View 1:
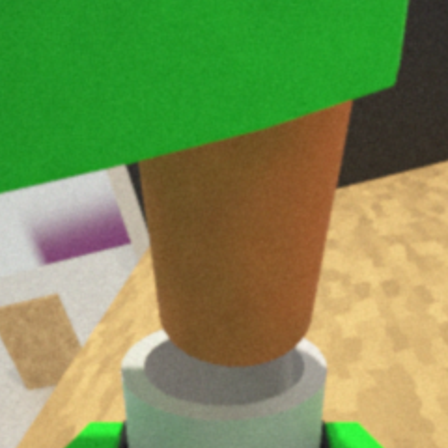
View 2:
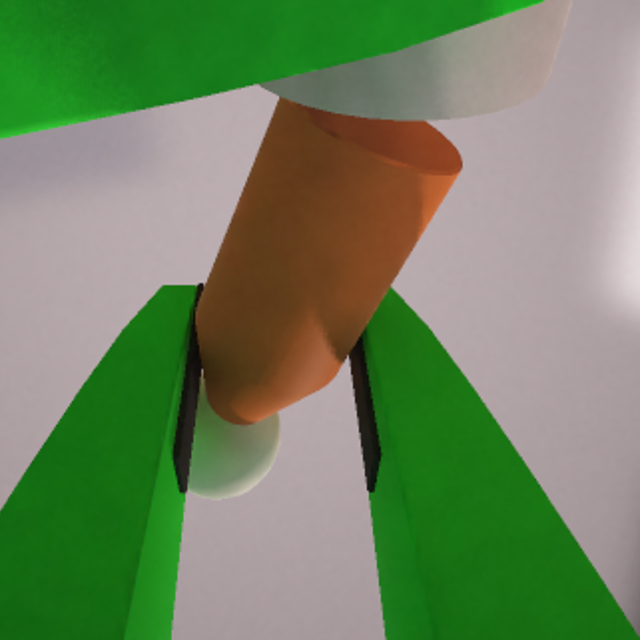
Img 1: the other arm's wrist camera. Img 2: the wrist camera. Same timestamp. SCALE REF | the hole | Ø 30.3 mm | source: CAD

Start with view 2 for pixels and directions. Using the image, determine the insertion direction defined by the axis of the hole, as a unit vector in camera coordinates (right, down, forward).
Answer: [-0.01, -0.80, -0.60]

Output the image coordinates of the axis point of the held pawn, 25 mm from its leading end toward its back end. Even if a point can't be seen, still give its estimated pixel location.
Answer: (308, 255)

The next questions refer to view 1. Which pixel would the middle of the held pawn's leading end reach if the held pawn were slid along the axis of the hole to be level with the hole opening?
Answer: (234, 360)

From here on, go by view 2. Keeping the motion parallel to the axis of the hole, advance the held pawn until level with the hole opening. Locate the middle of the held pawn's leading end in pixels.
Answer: (383, 45)

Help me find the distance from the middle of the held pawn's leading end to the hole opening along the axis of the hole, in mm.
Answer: 10.6

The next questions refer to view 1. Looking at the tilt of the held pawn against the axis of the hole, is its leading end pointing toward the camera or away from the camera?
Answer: Away

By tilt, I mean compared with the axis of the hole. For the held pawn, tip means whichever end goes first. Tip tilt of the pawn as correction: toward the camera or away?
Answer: As correction, the tip should be tilted 21.8° toward the camera.

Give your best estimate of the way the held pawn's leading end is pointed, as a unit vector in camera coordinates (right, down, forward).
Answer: [0.00, 0.65, 0.76]

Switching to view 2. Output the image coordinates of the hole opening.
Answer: (387, 51)

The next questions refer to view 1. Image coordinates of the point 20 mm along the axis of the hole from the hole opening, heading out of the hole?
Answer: (224, 259)

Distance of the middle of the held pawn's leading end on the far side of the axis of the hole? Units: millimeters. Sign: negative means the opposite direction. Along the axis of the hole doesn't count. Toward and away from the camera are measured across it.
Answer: 0.3

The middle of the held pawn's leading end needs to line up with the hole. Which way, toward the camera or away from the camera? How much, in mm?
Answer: 0.3 mm toward

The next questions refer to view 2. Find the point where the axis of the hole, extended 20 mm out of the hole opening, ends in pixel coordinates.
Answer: (372, 183)

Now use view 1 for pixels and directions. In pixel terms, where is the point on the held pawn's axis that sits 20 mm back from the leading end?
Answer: (237, 215)

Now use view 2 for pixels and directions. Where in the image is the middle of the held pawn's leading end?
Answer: (375, 119)

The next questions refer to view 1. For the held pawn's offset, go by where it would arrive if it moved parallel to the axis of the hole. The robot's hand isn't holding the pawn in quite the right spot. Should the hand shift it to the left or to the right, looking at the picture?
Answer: It should shift it to the left.

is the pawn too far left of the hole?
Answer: no

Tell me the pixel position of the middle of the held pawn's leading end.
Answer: (235, 309)

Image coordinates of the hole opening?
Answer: (224, 361)

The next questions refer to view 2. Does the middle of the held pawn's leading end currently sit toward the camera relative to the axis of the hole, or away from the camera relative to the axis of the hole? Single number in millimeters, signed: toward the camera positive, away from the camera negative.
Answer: -2.0

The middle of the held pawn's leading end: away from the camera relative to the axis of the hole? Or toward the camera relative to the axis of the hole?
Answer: Away

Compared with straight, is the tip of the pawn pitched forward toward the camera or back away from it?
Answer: The tip is pitched back away from the camera.
